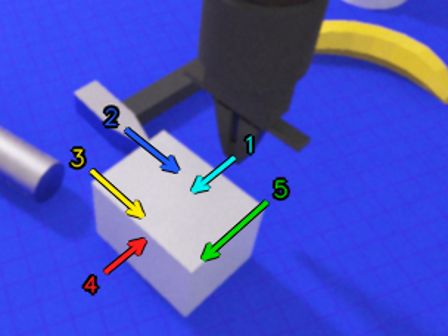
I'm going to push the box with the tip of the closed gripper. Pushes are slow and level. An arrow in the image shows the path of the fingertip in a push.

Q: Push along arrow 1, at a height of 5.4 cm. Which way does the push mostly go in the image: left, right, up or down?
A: left

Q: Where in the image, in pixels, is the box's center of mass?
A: [174, 220]

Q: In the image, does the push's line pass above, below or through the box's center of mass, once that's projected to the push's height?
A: Through it

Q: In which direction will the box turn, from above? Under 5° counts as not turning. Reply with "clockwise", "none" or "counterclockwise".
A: none
